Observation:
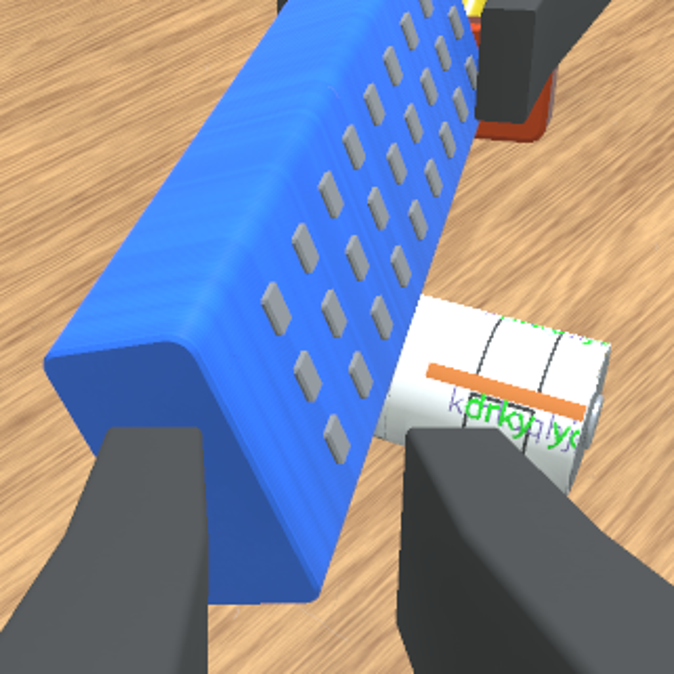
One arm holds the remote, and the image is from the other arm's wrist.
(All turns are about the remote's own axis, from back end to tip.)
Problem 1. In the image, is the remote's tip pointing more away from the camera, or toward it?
Toward
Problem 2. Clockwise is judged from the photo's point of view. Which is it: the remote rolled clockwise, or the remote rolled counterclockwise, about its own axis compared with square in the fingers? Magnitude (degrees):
Counterclockwise, 19 deg
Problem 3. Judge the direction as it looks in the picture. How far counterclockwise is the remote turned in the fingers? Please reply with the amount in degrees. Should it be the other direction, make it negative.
19
